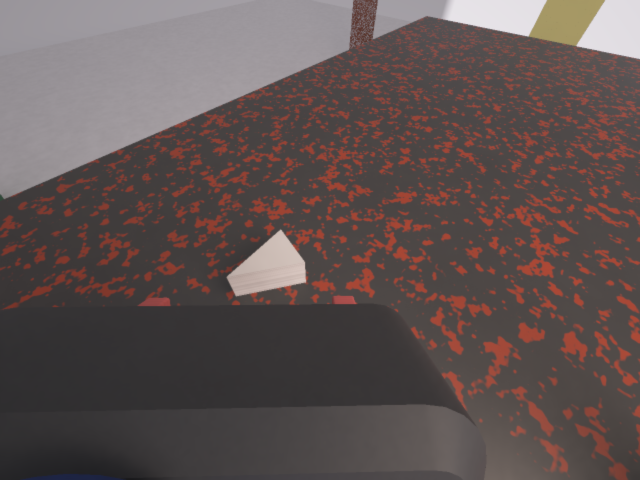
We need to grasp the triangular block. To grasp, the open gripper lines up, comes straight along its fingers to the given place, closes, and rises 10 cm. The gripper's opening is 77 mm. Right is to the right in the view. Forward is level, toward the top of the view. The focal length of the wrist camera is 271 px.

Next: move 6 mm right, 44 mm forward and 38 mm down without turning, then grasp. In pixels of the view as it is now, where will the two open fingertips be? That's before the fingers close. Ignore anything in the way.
(223, 269) and (335, 269)

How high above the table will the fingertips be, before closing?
15 mm

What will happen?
It's held firmly, and lifts cleanly.
